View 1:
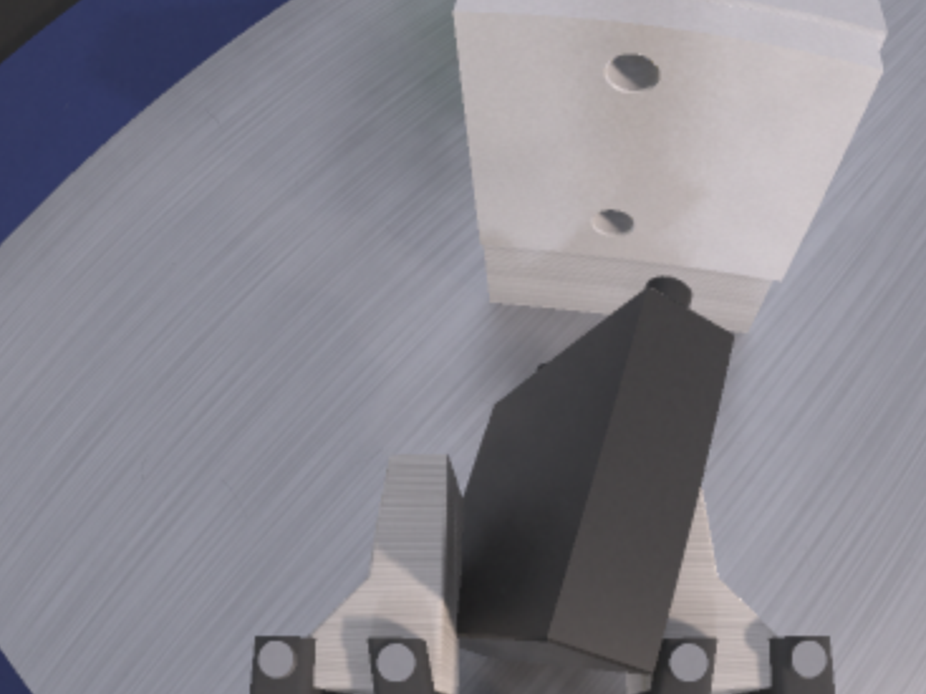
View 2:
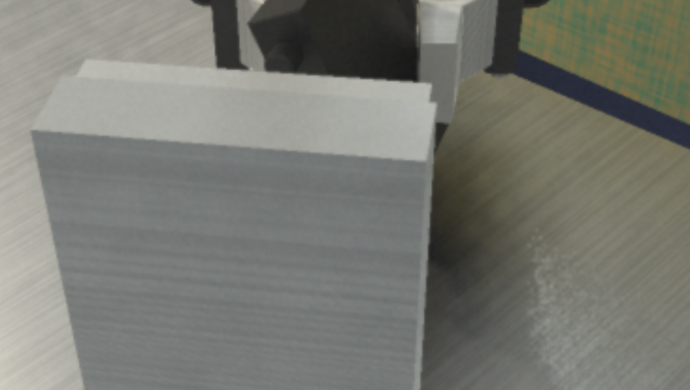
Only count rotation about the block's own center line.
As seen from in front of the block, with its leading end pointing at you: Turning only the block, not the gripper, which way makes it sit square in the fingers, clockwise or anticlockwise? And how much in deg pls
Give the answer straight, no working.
24 degrees clockwise
